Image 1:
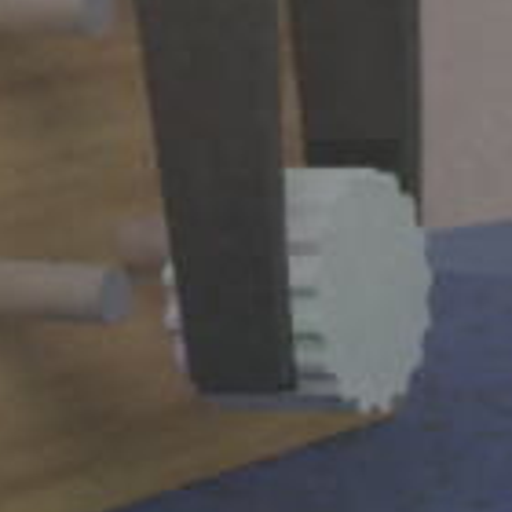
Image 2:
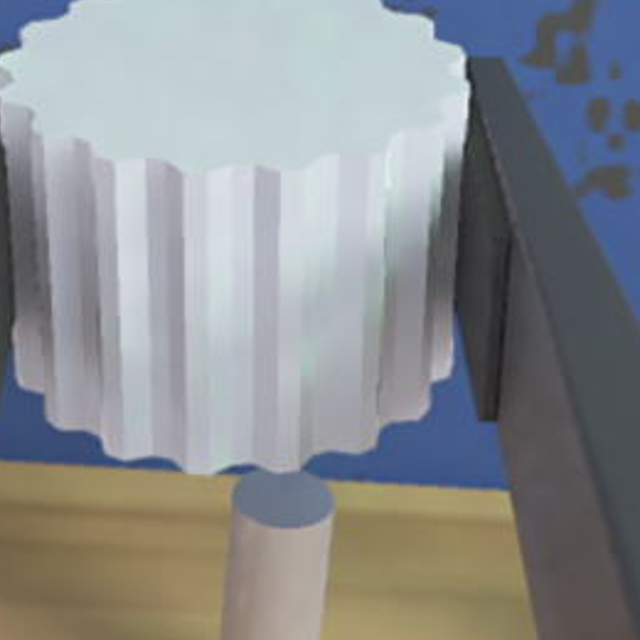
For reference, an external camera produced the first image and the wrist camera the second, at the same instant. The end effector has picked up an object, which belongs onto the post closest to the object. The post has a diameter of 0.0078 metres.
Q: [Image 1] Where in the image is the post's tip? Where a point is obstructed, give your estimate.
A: (115, 296)

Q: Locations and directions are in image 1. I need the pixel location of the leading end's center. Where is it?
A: (224, 287)

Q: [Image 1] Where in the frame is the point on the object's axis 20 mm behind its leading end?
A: (360, 290)

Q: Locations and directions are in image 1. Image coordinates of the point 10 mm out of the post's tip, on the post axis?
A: (177, 300)

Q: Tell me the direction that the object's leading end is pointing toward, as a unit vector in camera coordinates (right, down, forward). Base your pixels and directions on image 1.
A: [-0.79, 0.04, 0.62]

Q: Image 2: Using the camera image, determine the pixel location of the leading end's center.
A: (232, 342)

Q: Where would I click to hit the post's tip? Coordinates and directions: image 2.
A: (283, 497)

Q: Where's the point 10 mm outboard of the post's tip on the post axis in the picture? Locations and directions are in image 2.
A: (294, 386)

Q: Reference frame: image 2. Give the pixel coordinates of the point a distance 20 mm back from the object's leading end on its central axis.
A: (232, 90)

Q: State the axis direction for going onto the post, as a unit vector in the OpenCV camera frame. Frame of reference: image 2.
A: [-0.07, 0.90, 0.44]

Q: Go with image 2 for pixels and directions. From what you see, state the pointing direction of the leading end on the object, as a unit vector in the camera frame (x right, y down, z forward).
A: [0.00, 0.89, 0.46]

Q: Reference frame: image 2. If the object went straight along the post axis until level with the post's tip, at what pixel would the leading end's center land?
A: (219, 503)

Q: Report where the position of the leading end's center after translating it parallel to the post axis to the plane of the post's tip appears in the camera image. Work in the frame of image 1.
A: (136, 281)

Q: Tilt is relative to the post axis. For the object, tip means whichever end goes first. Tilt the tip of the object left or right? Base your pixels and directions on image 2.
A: Left

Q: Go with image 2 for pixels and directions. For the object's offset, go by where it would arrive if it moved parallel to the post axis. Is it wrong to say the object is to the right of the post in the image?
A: Yes

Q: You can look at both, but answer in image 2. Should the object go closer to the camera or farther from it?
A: Farther

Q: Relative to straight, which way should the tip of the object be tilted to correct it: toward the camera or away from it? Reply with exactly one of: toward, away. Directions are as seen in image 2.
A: toward

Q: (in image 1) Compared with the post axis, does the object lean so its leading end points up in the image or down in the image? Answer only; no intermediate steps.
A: Down

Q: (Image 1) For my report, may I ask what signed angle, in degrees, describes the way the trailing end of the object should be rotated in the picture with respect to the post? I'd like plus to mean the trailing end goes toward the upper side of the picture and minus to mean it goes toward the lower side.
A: -2°
